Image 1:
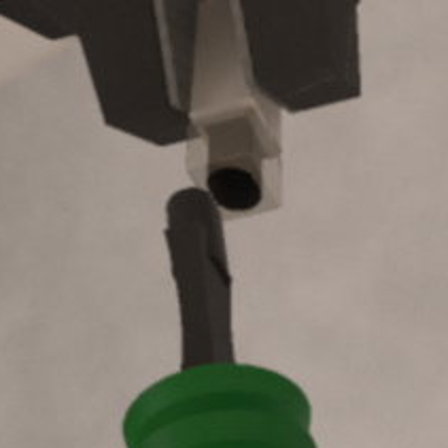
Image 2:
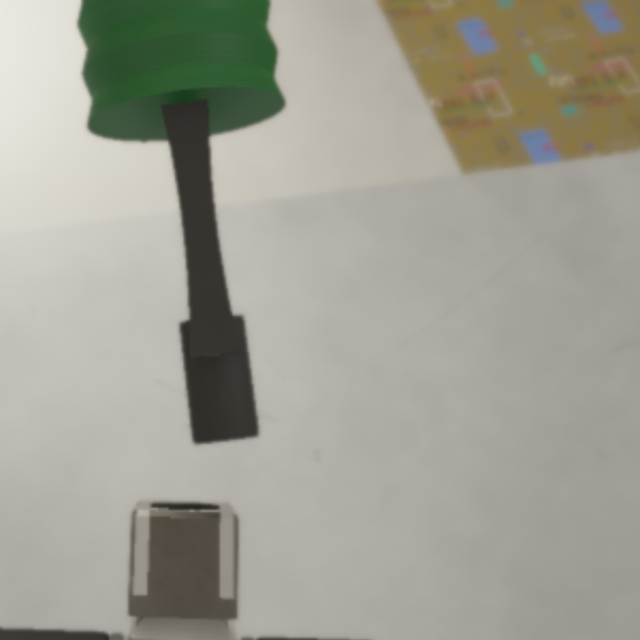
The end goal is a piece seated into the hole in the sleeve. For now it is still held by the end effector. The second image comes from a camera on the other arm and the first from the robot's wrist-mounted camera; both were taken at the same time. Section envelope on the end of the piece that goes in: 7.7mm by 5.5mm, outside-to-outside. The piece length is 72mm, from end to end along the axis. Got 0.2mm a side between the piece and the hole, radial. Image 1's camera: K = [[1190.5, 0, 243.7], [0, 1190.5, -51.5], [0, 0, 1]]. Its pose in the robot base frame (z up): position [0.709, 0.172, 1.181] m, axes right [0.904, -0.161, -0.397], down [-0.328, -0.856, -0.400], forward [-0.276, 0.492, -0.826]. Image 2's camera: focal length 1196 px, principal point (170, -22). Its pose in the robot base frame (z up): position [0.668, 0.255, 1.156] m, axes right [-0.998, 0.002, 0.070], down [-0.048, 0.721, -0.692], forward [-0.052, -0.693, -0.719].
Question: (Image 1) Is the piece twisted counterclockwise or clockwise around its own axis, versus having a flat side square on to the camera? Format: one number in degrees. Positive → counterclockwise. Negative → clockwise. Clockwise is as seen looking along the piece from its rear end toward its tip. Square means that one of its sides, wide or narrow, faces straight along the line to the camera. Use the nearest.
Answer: 16
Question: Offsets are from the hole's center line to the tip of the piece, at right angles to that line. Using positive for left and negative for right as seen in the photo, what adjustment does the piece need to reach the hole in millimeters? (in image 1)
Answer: -4.6 mm
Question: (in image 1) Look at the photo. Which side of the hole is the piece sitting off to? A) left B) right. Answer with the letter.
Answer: A
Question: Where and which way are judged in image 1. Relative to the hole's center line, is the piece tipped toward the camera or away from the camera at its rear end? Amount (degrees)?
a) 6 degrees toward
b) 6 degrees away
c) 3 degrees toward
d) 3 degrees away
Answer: c
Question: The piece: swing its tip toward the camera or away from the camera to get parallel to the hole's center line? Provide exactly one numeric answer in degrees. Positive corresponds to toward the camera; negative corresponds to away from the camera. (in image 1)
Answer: 3
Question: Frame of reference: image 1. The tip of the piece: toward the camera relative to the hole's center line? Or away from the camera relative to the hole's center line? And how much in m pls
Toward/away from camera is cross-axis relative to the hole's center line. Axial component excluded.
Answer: 0.0024 m toward
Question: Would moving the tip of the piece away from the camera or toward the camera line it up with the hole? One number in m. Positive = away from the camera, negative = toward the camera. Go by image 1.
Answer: 0.0024
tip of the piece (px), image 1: (193, 209)
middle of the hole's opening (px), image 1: (234, 189)
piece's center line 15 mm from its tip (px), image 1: (205, 319)
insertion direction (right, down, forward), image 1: [0.02, -0.61, 0.79]
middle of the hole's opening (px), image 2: (185, 506)
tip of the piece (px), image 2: (226, 440)
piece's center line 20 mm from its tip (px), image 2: (196, 195)
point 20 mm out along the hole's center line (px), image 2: (190, 259)
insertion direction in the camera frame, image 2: [-0.03, 0.94, -0.33]
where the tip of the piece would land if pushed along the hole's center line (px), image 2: (225, 511)
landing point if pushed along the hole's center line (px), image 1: (195, 173)
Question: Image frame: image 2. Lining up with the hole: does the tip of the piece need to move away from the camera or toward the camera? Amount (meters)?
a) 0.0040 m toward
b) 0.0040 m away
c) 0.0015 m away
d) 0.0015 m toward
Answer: b
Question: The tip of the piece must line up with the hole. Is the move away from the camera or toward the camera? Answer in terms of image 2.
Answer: away
